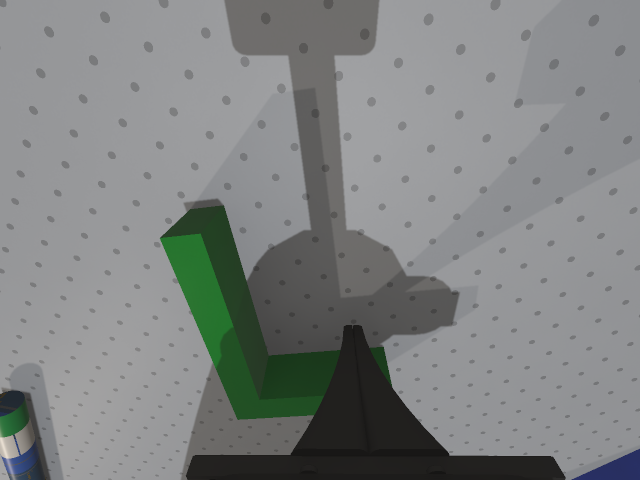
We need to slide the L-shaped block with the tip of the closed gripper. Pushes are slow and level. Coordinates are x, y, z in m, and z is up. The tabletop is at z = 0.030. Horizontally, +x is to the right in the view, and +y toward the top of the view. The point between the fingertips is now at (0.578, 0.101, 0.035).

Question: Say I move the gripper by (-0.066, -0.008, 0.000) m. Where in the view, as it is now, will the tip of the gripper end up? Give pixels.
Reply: (218, 337)

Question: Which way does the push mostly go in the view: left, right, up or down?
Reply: left

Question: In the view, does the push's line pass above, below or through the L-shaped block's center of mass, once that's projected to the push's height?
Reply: Through it

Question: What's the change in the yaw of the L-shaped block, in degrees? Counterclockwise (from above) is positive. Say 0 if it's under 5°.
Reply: 0

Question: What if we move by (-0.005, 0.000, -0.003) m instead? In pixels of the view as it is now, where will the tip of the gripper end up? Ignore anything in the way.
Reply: (342, 323)

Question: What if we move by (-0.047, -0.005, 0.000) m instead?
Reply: (255, 333)
